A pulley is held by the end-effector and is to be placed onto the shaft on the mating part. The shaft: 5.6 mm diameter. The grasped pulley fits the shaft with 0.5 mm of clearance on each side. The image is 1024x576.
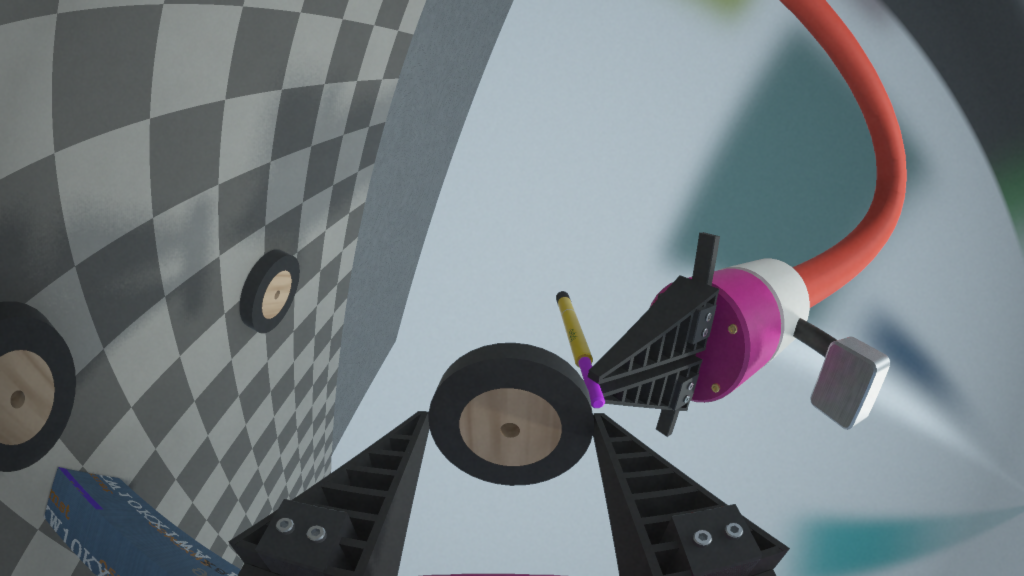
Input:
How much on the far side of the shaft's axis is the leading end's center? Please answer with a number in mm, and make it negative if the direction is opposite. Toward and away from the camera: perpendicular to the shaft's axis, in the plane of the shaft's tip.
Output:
-8.9

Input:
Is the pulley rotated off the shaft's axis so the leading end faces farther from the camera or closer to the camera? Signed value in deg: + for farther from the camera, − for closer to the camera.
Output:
+1

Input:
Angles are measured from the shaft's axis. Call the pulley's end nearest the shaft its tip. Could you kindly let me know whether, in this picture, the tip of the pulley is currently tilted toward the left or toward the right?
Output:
The tip is tilted toward the right.

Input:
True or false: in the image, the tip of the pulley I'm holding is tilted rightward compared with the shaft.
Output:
True
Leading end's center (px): (512, 410)
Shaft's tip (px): (598, 404)
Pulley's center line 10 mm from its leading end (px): (510, 427)
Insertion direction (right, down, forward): [0.01, -0.30, 0.95]
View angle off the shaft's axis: 38 degrees
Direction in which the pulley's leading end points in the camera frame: [0.08, -0.30, 0.95]
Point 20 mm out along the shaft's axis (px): (608, 438)
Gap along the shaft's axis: 6.6 mm
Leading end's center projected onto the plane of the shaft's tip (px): (512, 399)
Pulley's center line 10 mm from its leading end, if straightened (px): (512, 428)
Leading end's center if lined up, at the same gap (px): (601, 414)
